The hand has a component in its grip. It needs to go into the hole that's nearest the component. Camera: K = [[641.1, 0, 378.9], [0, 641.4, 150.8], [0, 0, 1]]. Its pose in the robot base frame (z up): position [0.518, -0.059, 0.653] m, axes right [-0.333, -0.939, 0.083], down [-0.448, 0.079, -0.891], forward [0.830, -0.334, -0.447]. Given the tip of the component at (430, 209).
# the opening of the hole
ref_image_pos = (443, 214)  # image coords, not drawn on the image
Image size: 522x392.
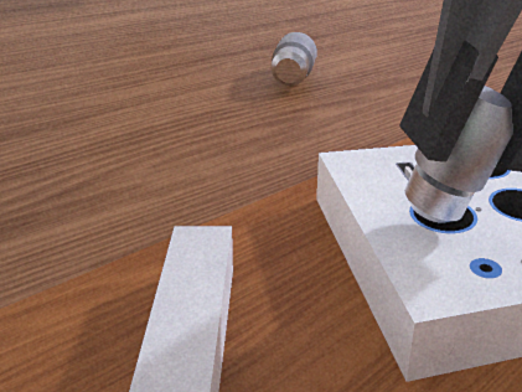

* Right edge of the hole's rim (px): (473, 218)
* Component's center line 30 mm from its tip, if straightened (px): (443, 115)
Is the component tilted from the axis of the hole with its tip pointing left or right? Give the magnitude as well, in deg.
Left, 17°
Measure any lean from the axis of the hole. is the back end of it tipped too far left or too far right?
right
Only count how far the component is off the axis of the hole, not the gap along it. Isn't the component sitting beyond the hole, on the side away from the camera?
No
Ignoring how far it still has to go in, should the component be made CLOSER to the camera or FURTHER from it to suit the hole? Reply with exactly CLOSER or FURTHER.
FURTHER
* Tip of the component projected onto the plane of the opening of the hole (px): (427, 226)
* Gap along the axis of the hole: 6.1 mm
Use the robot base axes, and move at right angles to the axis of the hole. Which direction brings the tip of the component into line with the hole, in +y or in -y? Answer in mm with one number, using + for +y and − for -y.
-7.6
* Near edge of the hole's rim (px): (441, 230)
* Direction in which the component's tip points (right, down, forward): [-0.37, 0.84, 0.40]
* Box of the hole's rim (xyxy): [413, 198, 473, 231]
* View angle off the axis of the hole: 59°
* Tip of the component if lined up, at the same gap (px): (446, 197)
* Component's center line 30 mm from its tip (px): (473, 121)
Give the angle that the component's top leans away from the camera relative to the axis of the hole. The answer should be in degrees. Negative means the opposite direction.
4
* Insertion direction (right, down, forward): [-0.08, 0.89, 0.45]
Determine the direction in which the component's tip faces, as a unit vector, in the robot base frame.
[0.08, 0.28, -0.96]
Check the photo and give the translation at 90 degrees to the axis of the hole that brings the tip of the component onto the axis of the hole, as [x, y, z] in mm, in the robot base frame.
[5.2, -7.6, 0.0]
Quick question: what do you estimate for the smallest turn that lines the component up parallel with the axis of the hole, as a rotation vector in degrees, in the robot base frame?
[-16, 5, 0]
